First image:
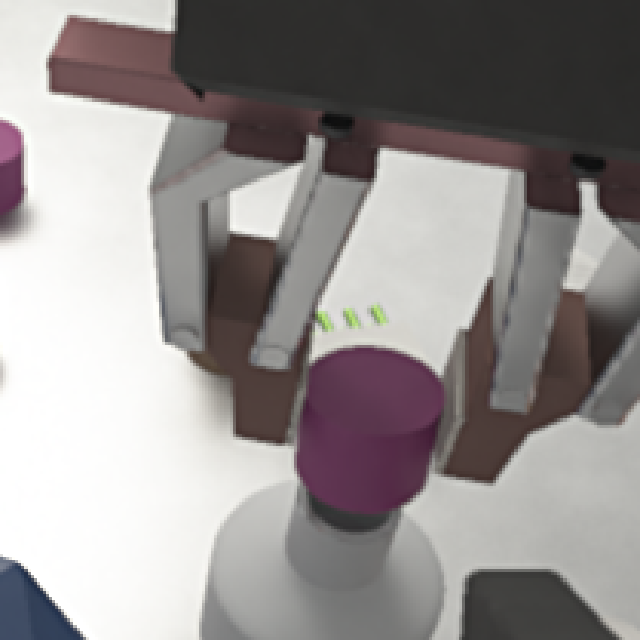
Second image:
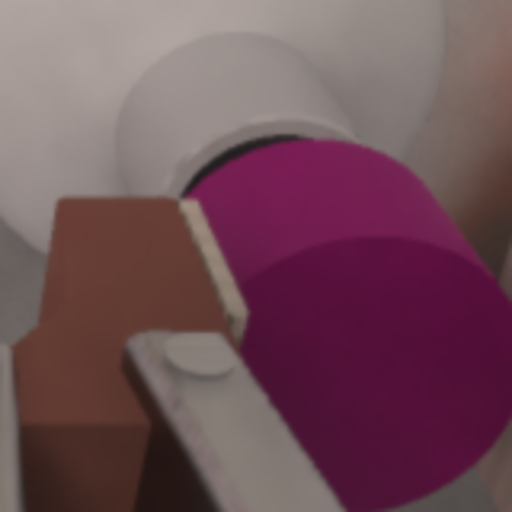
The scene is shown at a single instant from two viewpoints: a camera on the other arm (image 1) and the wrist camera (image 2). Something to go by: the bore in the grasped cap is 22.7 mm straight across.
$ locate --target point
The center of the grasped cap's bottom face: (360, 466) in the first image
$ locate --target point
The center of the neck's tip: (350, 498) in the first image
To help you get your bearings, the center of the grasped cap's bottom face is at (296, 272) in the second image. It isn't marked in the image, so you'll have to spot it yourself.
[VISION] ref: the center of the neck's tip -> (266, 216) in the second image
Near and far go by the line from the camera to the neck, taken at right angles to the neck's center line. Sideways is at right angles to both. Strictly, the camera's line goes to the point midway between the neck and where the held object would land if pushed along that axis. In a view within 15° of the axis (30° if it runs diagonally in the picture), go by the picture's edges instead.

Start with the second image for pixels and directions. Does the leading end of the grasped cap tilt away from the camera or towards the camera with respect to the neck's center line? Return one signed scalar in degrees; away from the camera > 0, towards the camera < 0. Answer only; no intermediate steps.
8
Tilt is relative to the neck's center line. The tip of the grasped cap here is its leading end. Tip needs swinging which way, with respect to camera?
Toward the camera.
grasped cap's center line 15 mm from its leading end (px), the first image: (370, 406)
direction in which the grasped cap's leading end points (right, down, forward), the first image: [0.00, 0.72, 0.69]
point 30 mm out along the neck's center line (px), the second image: (370, 418)
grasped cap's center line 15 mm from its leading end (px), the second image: (339, 356)
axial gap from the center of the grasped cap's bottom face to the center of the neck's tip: 10 mm
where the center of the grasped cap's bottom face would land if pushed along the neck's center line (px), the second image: (267, 214)
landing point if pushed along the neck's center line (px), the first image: (350, 497)
